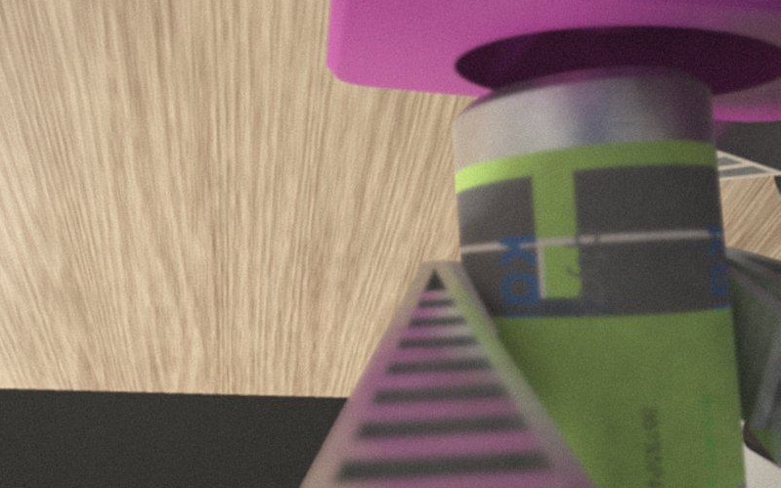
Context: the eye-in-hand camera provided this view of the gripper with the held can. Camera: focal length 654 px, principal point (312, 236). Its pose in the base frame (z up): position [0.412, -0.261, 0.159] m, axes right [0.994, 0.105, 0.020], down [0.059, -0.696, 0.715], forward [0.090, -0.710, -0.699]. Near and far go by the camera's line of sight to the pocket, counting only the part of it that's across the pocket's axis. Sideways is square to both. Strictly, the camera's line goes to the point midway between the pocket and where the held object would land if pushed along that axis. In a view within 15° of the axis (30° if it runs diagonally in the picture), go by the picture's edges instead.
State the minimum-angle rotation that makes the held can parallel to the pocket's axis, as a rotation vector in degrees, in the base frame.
[6, -6, -6]
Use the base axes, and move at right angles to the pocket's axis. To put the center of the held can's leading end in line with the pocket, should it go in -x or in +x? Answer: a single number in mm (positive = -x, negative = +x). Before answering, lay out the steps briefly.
Move right ≈ 4.4 mm, along [0.89, 0.29, 0.35]
Move away from the camera ≈ -4.3 mm, along [0.45, -0.63, -0.63]
x: 4.4 × 0.89 + -4.3 × 0.45 = 2.0 mm
Answer: -2.0
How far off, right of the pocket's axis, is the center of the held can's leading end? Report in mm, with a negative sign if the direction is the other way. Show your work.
Leading end at (571, 100), pocket at (607, 72)
Gap along the axis ≈ 3.0 mm
Pushed straight in, it lands at (573, 79)
Its miss has a component of 33.1 px left
Scale that way ≈ 7.61 px/mm
Offset = 33.1 / 7.61 = 4.3 mm
Answer: -4.3
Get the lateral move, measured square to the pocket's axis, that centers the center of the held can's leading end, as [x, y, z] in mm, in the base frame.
[1.9, 4.0, 4.2]
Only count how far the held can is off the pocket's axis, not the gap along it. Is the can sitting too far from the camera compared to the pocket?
Yes
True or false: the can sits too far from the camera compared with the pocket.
True
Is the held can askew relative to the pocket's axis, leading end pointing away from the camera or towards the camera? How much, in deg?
away, 1°
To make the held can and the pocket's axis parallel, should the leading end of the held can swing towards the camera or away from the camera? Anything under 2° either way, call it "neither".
neither
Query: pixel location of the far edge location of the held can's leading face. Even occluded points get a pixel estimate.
(572, 121)
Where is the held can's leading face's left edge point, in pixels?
(465, 114)
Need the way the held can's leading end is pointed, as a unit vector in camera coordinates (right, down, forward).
[-0.05, -1.00, 0.06]
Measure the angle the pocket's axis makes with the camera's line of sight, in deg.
76°
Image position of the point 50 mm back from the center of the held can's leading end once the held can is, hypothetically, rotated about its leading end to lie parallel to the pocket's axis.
(537, 437)
